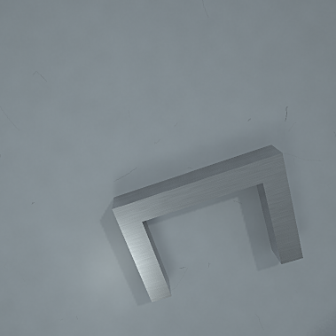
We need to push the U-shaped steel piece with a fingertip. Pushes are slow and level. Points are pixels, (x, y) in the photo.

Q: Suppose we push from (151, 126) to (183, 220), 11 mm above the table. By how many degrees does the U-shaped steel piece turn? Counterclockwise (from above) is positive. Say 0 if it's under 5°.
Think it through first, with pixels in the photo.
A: In the photo, it goes mostly down.
The center of mass is at (204, 214).
The push's line passes left of the center of mass.
Pushing down, left of the center of mass, turns it counterclockwise.
Answer: 18
